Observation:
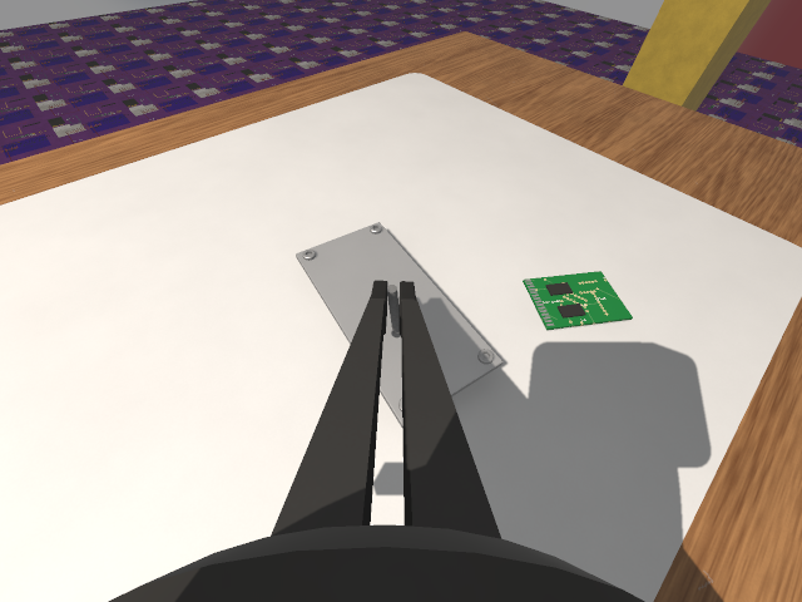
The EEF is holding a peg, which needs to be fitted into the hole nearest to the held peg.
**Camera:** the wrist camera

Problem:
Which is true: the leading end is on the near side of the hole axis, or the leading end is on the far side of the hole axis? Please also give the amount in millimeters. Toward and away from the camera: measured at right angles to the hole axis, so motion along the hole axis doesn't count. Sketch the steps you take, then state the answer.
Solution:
Leading end at (397, 330), hole at (396, 332)
Gap along the axis ≈ 0.2 mm
Pushed straight in, it lands at (396, 330)
Its miss has a component of 1.9 px to the far side
Scale that way ≈ 1.92 px/mm
Offset = 1.9 / 1.92 = 1.0 mm
Answer: far side, 1.0 mm
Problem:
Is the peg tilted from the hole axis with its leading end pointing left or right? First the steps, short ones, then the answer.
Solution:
Leading end at (397, 330)
20 mm back along its center line: (393, 303)
If it were straight, that would be at (398, 303)
The difference has a component of 4.7 px left
At about 2.53 px/mm, that's 4.7 / 2.53 = 1.9 mm
Its upper end leans asin(1.9 / 20) = 5° that way, so its leading end points right
Answer: right
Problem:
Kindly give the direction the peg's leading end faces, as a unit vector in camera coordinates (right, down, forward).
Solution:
[0.06, 0.61, 0.79]
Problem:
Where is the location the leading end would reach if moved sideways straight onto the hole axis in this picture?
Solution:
(396, 332)
